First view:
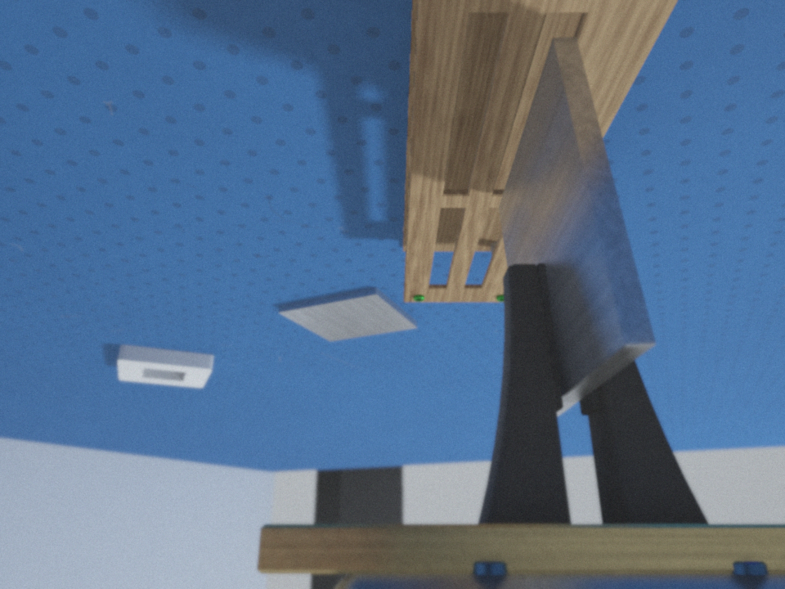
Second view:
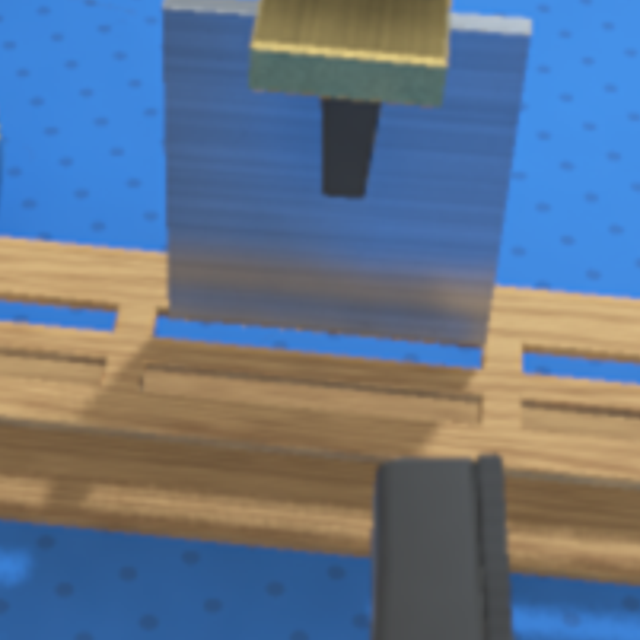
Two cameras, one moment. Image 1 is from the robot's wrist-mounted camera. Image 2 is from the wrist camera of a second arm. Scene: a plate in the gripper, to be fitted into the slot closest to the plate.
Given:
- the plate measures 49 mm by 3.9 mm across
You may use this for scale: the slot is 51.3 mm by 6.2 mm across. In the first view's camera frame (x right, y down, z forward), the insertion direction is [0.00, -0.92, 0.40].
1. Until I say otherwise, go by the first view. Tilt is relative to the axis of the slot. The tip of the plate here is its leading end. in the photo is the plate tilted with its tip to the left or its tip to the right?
left
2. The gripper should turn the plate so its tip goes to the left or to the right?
So the tip goes to the right.
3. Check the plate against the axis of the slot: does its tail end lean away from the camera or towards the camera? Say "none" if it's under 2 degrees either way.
none
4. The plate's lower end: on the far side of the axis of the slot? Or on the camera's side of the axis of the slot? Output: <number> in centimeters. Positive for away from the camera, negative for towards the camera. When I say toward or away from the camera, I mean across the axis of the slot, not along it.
0.13
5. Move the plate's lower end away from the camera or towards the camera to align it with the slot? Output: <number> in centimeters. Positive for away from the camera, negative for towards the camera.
-0.13
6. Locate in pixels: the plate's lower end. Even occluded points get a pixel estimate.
[529, 138]
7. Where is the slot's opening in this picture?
[529, 124]
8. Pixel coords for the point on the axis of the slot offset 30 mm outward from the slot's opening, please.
[545, 254]
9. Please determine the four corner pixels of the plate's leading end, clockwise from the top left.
[552, 36], [576, 36], [514, 206], [498, 206]
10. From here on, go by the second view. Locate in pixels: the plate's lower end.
[327, 325]
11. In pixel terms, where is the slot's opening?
[317, 337]
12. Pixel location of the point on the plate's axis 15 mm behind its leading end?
[332, 246]
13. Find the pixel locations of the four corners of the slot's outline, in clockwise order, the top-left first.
[157, 307], [483, 340], [482, 367], [151, 334]
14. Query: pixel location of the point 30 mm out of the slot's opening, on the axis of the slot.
[331, 180]
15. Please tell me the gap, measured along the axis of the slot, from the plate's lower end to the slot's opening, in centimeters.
0.26
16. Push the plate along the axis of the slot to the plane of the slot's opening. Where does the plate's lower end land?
[326, 337]
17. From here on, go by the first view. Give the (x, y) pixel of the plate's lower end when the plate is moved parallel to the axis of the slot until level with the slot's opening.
[528, 128]
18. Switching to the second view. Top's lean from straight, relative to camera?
2.3° away from the camera.
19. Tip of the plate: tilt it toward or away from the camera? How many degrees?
Away, 2.3°
